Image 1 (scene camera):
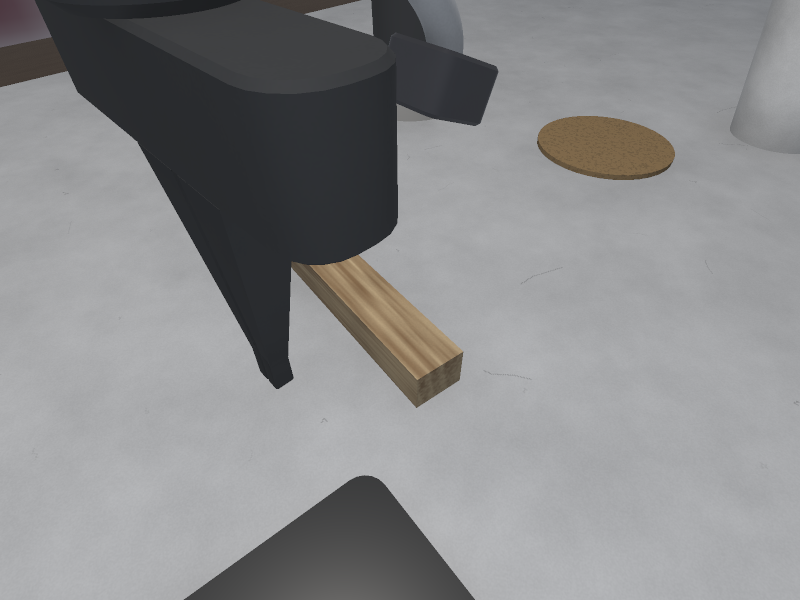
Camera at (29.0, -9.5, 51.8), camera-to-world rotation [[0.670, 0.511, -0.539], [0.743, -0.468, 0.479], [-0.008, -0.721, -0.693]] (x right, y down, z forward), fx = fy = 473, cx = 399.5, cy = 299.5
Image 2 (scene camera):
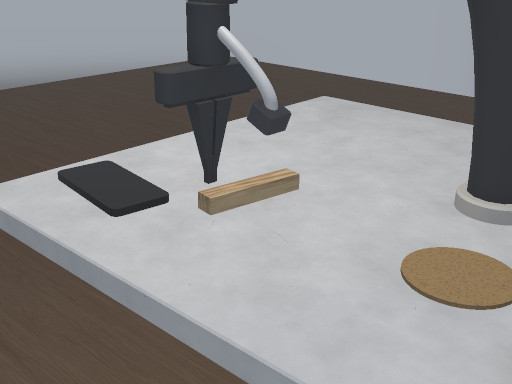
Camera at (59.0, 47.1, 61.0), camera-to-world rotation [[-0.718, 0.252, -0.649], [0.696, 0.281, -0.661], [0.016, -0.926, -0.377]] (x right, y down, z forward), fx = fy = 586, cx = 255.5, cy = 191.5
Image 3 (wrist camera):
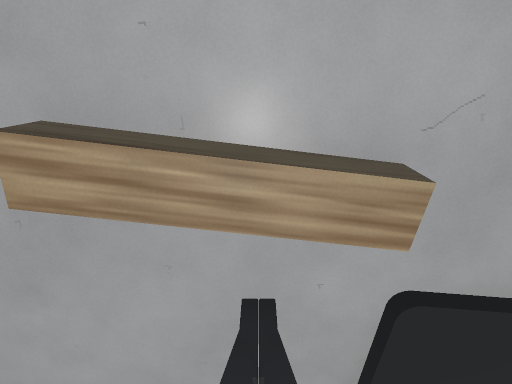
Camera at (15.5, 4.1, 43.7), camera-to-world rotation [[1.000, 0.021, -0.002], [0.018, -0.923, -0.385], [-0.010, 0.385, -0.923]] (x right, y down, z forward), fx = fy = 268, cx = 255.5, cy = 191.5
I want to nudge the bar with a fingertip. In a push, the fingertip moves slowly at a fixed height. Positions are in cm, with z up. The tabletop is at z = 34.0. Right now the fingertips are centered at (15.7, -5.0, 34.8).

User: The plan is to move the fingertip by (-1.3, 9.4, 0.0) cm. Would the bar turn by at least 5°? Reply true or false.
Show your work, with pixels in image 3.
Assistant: The push goes from (258, 305) to (221, 66).
In image 3, it goes mostly up.
The center of mass is at (220, 184).
The push's line passes right of the center of mass.
Pushing up, right of the center of mass, turns it counterclockwise.
Answer: true

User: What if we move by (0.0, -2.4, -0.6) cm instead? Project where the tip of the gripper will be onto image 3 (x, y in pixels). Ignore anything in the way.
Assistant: (257, 333)
